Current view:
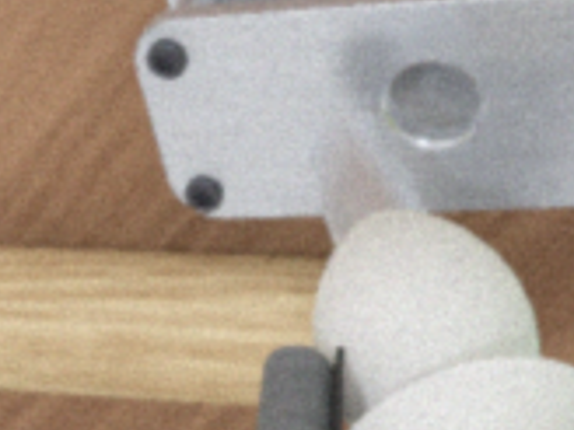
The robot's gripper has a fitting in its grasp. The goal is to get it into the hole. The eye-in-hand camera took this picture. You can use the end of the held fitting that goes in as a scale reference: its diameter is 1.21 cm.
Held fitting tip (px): [347, 144]
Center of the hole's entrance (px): [432, 105]
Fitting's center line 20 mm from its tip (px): [388, 248]
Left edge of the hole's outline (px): [386, 94]
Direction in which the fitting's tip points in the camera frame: [-0.20, -0.67, 0.72]
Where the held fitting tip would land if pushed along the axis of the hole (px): [358, 105]

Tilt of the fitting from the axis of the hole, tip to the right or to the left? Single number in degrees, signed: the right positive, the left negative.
-25

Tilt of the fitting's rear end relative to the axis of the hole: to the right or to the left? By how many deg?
25° right

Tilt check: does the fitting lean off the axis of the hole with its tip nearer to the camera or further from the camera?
Nearer

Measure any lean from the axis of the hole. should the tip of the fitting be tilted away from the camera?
yes

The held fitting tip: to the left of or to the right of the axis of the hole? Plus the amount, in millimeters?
9.8 mm left

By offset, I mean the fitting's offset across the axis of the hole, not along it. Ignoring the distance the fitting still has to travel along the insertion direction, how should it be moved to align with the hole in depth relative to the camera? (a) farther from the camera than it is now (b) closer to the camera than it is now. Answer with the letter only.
b

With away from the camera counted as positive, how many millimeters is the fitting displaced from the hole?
3.0 mm
